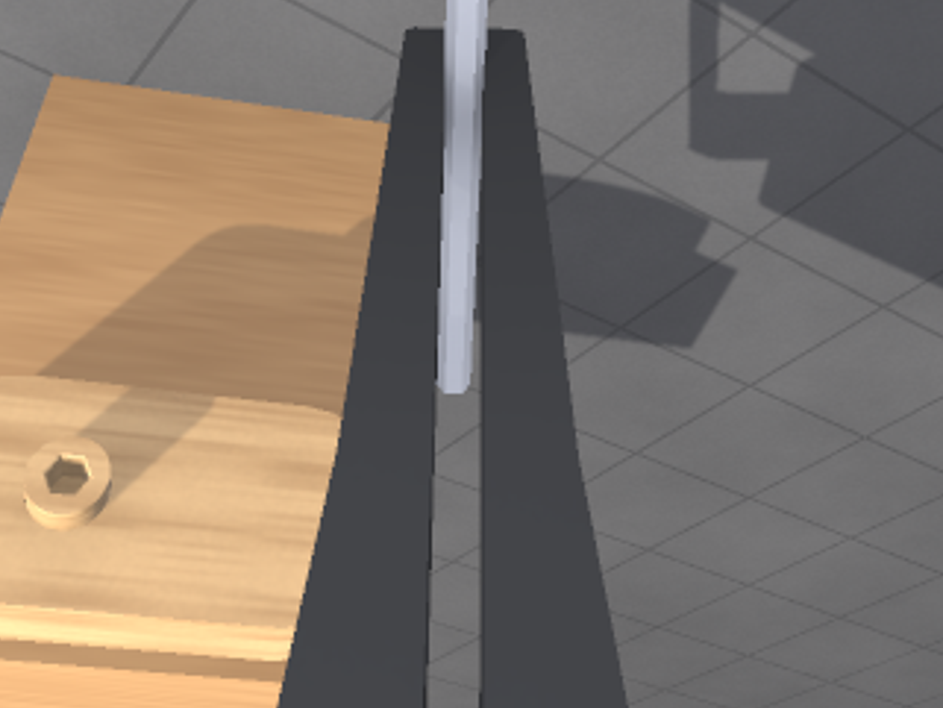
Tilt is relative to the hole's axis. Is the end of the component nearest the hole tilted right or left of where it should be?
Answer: right

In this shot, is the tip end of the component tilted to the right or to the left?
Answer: It's tilted to the right.

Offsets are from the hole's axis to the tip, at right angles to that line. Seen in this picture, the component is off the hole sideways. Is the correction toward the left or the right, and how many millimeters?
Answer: Toward the left, 37.0 mm

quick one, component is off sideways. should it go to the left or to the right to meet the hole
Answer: to the left

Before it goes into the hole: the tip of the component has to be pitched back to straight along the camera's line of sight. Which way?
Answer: Away from the lens

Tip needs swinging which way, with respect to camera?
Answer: Away from the camera.

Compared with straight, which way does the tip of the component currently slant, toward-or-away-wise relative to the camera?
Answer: Toward the camera

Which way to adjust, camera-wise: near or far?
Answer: Near.
